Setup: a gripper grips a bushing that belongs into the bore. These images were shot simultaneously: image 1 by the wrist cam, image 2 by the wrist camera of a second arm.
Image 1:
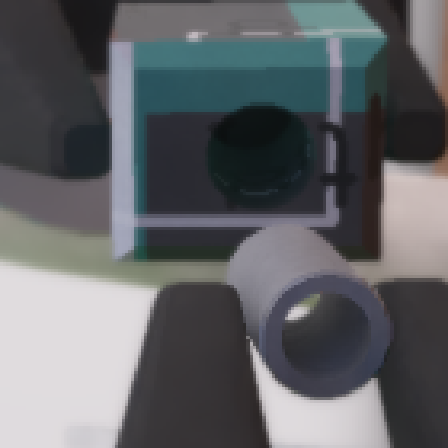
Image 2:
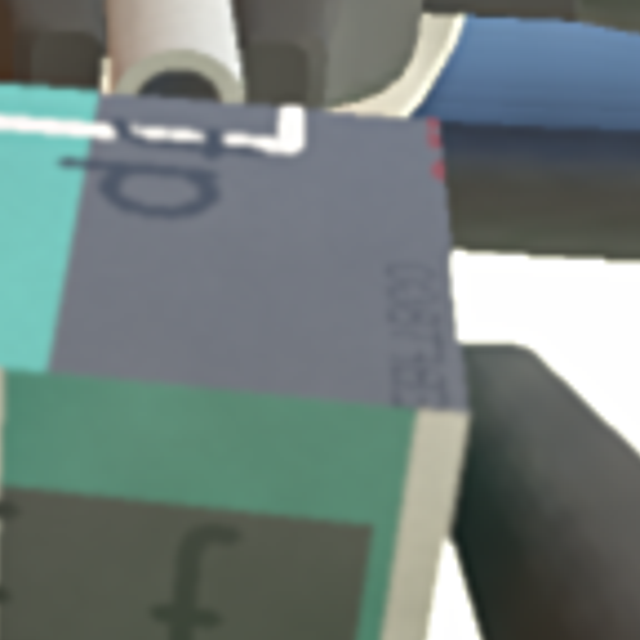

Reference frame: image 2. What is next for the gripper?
Tilt the bushing's back end 6° right and 3° to the far side, pivoting on its tip. Move the bushing 4.2 mm to the near side. Then push it straight in.
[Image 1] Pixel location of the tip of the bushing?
(284, 282)
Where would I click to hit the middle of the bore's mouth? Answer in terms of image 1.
(261, 157)
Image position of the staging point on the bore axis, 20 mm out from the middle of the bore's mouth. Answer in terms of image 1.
(274, 210)
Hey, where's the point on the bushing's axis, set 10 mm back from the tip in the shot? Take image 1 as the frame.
(309, 314)
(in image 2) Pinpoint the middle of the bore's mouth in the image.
(165, 246)
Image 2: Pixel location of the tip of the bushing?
(177, 107)
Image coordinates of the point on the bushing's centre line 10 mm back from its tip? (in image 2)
(170, 38)
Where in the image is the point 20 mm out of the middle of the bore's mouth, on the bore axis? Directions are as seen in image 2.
(182, 94)
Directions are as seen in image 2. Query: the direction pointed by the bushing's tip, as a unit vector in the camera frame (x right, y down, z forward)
[-0.07, 0.56, -0.83]
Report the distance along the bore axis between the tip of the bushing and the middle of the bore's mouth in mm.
26.3 mm
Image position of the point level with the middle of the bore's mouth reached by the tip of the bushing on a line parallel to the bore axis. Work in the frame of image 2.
(153, 306)
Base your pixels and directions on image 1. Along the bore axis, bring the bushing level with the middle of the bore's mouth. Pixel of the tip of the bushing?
(264, 200)
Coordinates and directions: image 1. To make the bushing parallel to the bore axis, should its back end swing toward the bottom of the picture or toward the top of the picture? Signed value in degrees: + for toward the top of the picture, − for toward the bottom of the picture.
-4
